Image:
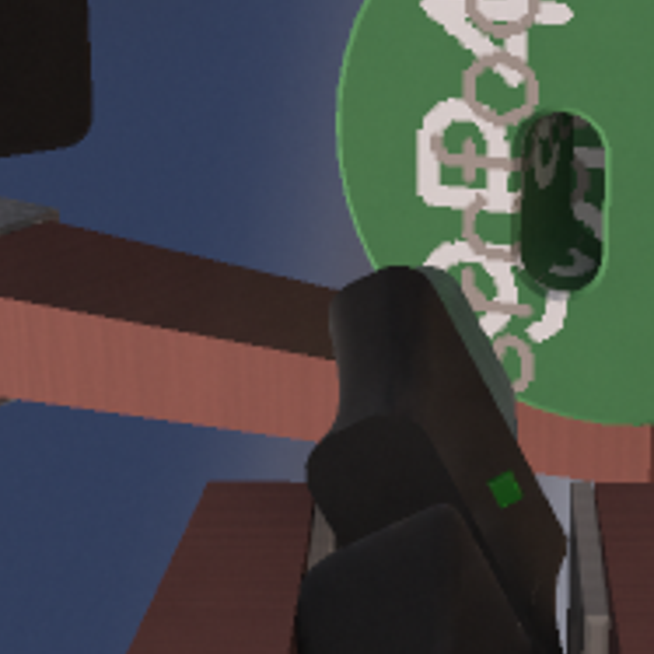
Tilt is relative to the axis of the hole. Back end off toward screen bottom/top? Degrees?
Toward screen bottom, 2°
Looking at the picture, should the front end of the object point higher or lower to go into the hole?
lower
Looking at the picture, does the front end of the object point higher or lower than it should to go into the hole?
higher
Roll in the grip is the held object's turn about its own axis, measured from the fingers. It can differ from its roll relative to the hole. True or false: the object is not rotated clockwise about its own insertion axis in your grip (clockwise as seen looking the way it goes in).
True
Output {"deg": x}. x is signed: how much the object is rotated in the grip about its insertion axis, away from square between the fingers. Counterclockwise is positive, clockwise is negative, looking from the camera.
{"deg": 27}
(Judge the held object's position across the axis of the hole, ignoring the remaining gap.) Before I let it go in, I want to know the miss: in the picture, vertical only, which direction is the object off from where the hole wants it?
Down
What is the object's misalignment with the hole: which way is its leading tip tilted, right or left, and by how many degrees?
Left, 18 degrees
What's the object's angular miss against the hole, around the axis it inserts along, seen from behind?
27 degrees counterclockwise
